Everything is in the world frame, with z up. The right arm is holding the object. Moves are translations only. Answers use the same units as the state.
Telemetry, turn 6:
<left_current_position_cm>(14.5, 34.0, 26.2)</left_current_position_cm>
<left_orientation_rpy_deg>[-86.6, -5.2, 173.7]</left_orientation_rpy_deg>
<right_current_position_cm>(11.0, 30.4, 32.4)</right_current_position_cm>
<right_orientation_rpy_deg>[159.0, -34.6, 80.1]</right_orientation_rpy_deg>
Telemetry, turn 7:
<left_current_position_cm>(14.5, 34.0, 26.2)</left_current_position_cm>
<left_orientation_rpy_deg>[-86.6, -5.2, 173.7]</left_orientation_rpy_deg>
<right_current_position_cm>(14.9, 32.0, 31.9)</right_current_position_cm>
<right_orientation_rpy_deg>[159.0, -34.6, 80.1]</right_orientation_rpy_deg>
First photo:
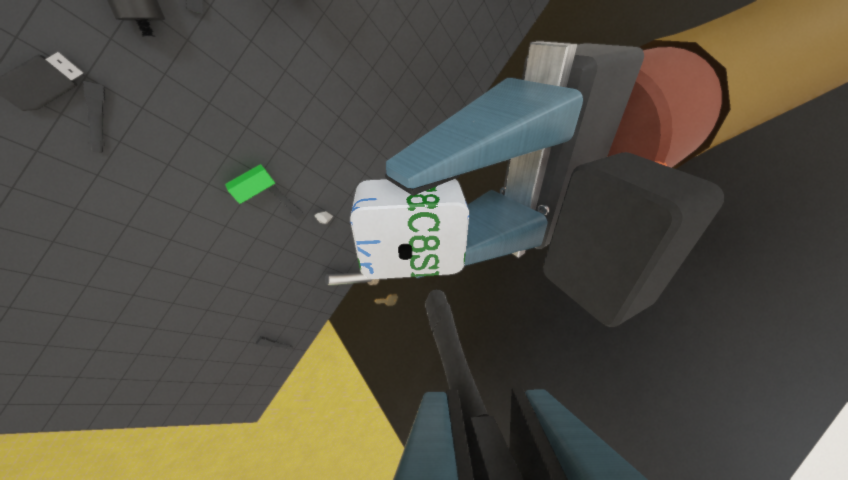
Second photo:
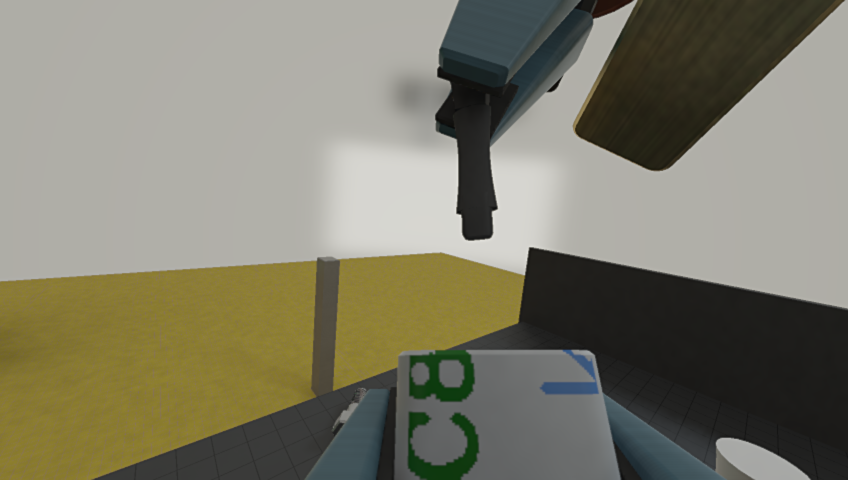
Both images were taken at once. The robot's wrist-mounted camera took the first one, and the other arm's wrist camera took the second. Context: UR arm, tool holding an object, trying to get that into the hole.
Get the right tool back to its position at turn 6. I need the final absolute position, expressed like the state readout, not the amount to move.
(11.0, 30.4, 32.4)
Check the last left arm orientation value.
[-86.6, -5.2, 173.7]
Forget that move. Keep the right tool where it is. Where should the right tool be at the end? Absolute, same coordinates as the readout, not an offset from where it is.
(14.9, 32.0, 31.9)
